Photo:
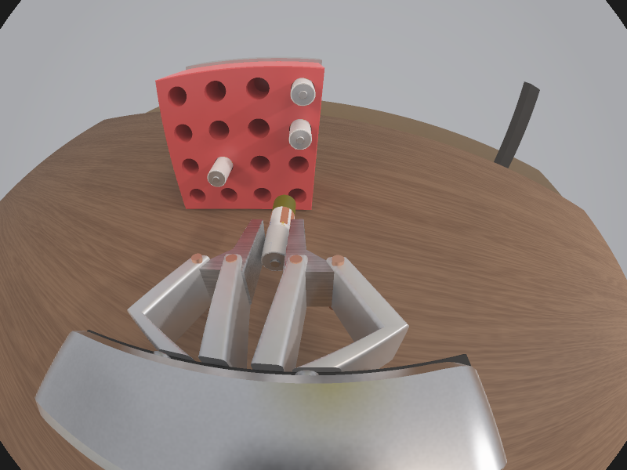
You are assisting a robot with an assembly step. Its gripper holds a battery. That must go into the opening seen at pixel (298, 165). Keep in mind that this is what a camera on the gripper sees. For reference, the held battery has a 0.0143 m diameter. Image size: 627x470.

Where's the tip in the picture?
x=284, y=203
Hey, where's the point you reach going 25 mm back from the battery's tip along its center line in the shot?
x=280, y=228
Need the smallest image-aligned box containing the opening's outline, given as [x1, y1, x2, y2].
[288, 156, 308, 173]
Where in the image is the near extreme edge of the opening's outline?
x=299, y=156
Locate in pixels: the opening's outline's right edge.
x=308, y=165
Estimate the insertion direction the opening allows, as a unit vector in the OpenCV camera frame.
[-0.05, -0.71, 0.70]
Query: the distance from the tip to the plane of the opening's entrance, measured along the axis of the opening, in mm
38.4
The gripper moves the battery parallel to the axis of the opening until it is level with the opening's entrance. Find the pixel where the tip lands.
x=287, y=173
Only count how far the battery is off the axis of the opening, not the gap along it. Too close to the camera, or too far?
Too far.
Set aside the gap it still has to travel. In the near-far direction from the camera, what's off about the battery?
It's too far from the camera.
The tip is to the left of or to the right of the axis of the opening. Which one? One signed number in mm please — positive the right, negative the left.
-8.2
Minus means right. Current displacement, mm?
8.2 mm
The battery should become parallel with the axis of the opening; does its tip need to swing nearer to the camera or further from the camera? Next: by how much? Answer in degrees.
4 degrees nearer
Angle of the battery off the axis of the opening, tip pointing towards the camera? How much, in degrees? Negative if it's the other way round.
-4
